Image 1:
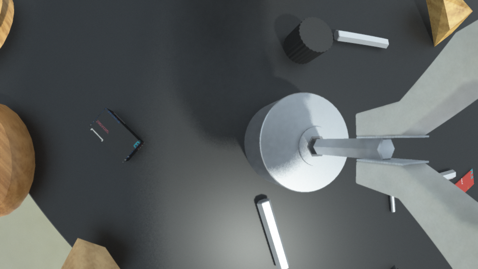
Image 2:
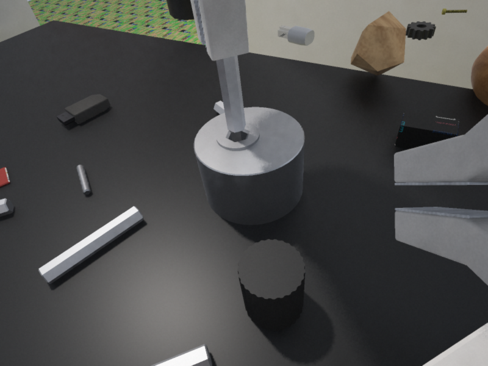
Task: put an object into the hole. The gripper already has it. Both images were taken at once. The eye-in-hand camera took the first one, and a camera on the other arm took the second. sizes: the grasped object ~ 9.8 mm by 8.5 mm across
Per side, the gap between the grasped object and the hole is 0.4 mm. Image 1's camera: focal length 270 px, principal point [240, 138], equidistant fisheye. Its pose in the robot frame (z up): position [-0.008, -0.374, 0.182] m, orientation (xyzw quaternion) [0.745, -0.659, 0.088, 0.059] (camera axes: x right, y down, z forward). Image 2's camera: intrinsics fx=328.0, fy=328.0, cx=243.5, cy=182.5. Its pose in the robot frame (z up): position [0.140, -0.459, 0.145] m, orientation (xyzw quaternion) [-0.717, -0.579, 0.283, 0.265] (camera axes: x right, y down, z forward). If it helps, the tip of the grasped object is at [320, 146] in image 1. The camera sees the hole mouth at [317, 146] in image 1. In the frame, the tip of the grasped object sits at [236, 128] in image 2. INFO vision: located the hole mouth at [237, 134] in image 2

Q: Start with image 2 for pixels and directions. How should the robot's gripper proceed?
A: It's lined up and straight, so slide it straight in.
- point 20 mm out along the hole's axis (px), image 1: [335, 146]
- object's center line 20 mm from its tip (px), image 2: [231, 92]
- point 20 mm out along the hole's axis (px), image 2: [233, 100]
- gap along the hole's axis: 4.0 mm
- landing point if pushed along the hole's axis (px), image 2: [237, 134]
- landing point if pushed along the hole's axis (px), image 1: [316, 146]
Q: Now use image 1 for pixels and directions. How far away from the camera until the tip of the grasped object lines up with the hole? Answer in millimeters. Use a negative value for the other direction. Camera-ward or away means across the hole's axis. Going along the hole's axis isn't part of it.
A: 0.0
